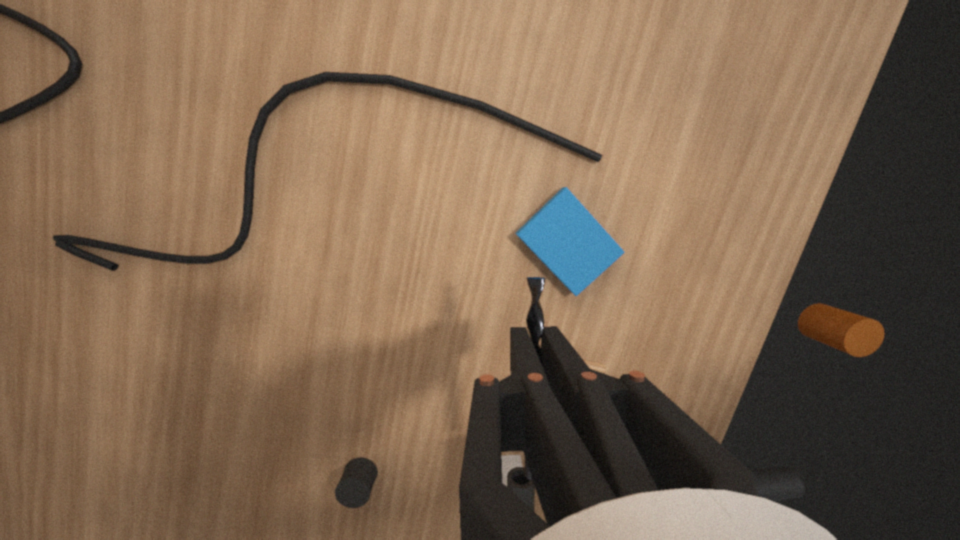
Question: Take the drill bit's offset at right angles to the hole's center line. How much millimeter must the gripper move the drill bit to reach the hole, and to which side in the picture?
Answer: 5.7 mm to the left
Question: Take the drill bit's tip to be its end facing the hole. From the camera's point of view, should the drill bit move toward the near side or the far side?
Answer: Toward the far side.
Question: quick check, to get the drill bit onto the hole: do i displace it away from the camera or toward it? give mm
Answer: away from the camera, 7.8 mm
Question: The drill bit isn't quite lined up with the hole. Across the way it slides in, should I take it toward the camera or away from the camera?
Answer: away
